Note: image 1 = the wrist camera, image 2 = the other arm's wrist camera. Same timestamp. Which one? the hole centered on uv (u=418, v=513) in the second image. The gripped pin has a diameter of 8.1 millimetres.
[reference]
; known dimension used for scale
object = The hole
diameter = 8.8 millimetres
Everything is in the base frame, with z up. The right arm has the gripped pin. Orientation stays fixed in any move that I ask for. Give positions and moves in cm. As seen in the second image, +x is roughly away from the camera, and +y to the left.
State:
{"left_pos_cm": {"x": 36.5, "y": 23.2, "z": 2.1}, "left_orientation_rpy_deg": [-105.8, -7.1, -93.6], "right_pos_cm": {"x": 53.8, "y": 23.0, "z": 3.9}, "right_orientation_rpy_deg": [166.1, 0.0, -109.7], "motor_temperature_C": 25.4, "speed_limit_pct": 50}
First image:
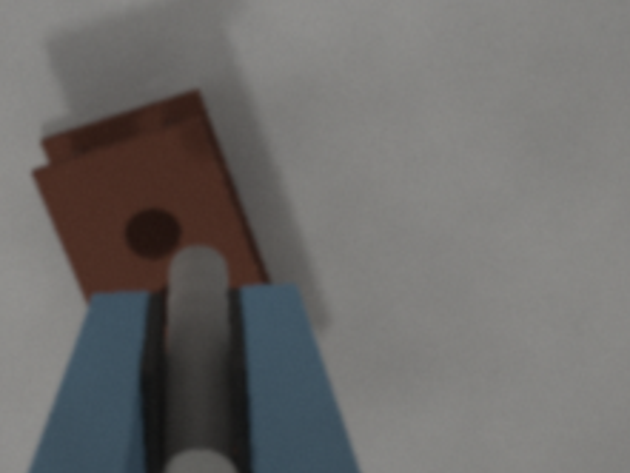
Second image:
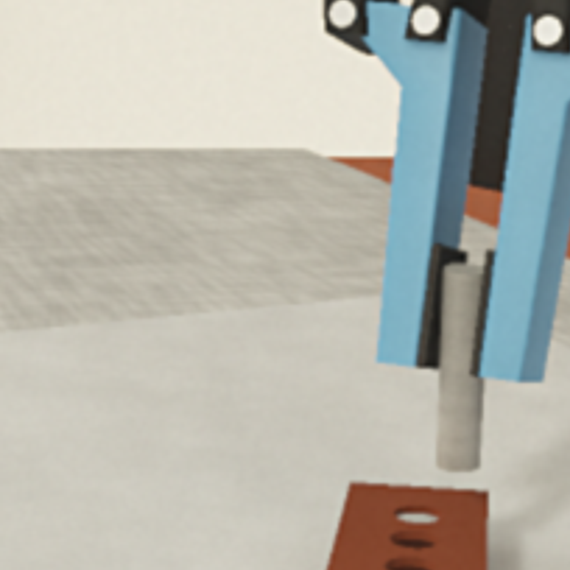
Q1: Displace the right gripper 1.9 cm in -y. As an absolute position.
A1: {"x": 53.8, "y": 21.1, "z": 3.9}
